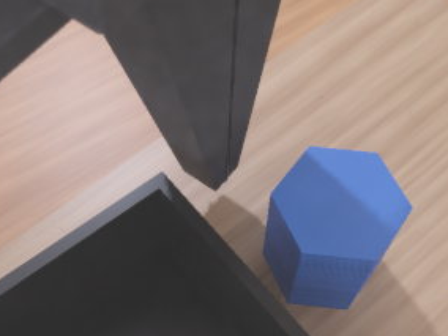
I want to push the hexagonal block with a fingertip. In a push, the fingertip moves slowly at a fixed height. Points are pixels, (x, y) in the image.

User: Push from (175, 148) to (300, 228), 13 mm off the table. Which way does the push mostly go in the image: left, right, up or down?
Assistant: right

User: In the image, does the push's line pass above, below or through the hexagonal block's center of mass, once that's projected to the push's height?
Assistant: Through it

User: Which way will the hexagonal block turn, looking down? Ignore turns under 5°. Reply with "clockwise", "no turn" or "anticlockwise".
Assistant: no turn
